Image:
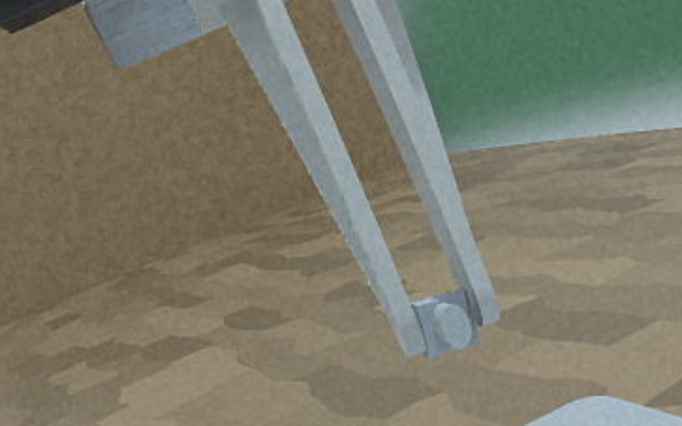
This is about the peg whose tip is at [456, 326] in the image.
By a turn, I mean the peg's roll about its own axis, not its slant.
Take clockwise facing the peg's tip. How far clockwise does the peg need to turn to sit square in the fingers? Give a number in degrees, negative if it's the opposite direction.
-7
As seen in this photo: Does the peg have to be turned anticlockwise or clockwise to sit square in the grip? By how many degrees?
anticlockwise, 7 degrees
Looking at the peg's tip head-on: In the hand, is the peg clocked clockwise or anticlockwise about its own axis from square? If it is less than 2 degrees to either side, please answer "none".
clockwise
